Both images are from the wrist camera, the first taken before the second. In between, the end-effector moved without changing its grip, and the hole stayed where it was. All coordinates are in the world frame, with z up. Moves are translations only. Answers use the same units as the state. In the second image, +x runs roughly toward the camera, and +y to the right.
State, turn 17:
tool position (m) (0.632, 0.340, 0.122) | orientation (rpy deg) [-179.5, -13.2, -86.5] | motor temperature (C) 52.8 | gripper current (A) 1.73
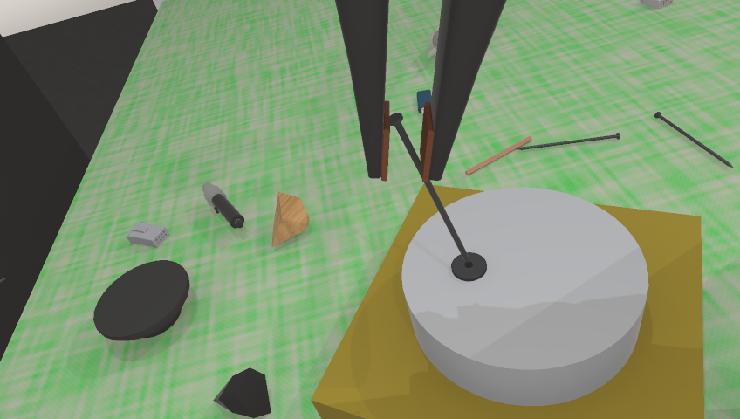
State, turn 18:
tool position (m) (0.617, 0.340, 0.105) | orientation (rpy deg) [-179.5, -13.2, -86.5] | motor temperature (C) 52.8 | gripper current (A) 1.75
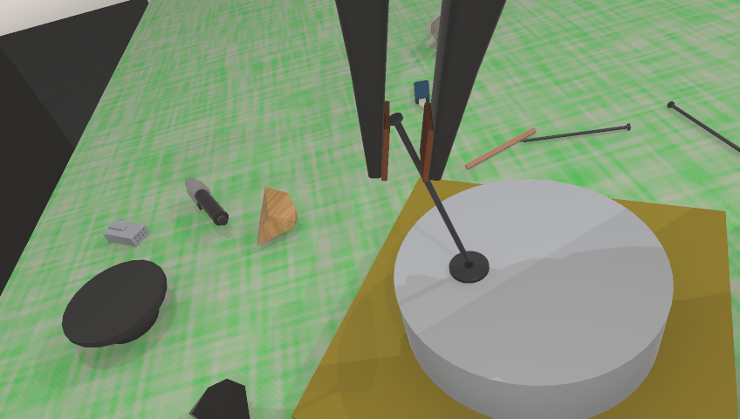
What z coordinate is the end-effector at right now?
0.105 m
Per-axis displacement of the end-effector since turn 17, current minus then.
(-0.015, 0.000, -0.017)
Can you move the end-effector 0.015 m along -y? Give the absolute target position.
(0.617, 0.325, 0.105)
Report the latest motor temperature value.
52.8 C
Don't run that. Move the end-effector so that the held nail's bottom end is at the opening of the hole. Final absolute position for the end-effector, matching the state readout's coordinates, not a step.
(0.617, 0.340, 0.104)
